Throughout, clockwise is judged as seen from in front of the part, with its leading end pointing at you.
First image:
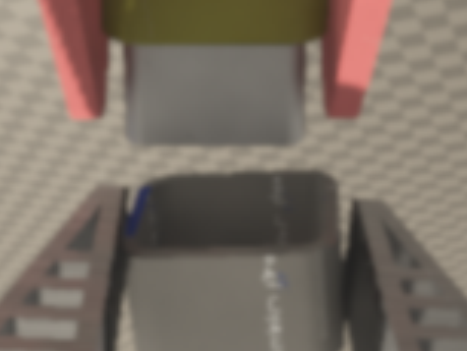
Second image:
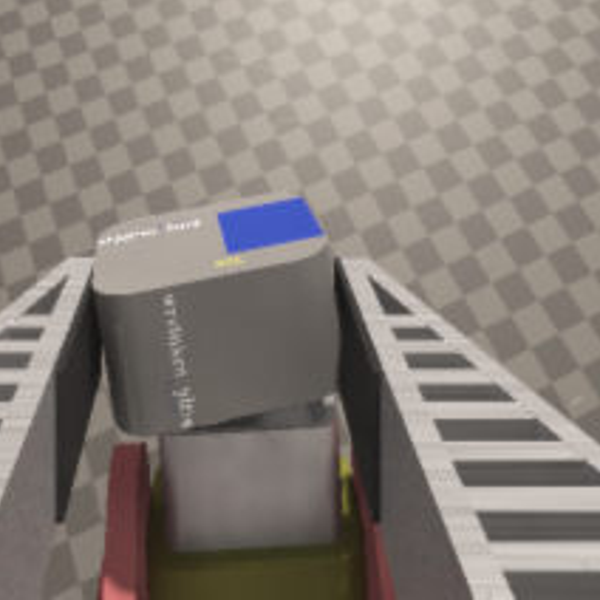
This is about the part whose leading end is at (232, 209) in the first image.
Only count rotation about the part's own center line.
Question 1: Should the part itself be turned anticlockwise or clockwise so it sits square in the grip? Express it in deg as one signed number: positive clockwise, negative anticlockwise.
-6
